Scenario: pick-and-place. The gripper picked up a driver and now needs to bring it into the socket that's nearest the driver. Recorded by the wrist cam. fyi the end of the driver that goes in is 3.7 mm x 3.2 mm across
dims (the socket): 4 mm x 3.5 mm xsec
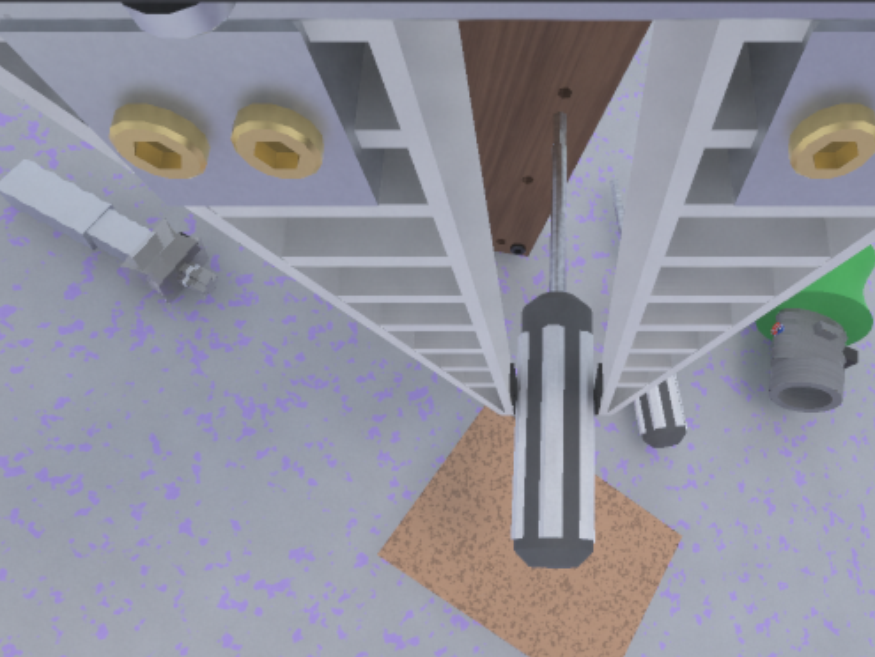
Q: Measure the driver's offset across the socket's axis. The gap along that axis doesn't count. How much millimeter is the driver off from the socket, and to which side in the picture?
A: 1 mm to the left

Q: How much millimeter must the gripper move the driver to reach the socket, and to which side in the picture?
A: 1 mm to the right

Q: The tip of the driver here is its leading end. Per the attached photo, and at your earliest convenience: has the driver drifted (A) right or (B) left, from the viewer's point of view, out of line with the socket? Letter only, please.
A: B
